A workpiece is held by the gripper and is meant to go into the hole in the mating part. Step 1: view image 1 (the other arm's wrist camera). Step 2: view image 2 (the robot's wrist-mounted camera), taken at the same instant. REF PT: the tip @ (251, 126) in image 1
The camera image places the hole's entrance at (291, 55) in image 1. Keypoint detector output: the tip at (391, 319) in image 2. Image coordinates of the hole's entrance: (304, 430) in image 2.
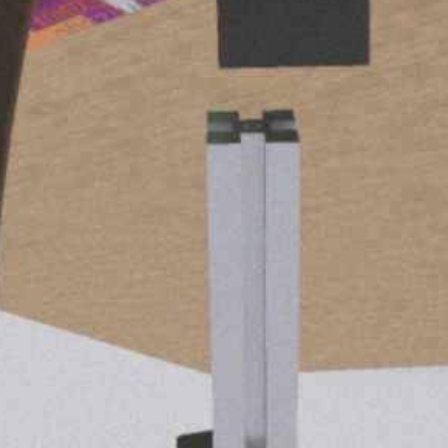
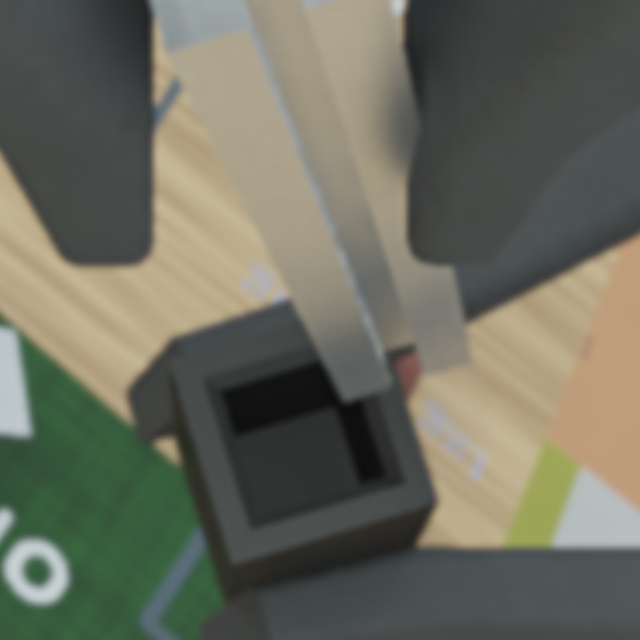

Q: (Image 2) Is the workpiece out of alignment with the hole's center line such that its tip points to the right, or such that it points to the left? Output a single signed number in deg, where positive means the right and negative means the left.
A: 9
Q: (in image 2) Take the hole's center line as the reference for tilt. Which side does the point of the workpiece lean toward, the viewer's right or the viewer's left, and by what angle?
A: The viewer's right, 9°
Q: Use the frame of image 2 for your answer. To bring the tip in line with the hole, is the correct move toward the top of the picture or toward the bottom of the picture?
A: Down
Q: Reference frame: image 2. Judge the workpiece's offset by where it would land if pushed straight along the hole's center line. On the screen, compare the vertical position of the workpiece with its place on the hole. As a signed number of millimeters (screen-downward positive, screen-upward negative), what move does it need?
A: +7 mm
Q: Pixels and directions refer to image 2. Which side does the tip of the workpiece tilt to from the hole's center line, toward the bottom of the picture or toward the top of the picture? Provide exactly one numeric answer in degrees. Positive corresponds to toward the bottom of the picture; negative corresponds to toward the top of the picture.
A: -2
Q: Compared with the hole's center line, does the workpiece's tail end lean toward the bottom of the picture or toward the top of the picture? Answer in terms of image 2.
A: Down
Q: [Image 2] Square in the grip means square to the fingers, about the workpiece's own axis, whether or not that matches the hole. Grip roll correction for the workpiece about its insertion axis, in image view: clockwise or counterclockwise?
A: clockwise
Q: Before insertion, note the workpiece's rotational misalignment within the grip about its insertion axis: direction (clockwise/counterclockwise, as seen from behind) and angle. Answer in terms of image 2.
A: Counterclockwise, 15°
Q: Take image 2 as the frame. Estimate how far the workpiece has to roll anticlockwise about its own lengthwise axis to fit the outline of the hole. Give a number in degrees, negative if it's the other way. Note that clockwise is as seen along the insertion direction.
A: 2
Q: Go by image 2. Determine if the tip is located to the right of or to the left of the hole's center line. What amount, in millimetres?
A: Right, 6 mm
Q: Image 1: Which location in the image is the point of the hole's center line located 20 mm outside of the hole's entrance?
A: (294, 219)
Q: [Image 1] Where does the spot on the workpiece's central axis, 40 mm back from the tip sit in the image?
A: (253, 427)
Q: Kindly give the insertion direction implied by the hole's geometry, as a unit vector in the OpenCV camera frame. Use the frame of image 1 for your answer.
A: [-0.02, -0.99, -0.17]
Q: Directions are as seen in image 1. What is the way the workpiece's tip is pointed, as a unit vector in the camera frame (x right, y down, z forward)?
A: [-0.01, -0.95, -0.32]
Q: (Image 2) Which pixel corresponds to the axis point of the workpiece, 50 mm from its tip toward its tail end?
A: (315, 106)
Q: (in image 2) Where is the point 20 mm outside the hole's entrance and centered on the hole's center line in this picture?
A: (315, 366)
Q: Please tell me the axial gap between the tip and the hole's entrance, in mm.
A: 7 mm
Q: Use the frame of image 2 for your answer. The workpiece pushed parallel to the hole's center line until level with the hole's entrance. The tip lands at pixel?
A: (384, 341)
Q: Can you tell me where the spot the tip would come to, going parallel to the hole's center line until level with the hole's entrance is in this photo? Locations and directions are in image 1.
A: (250, 67)
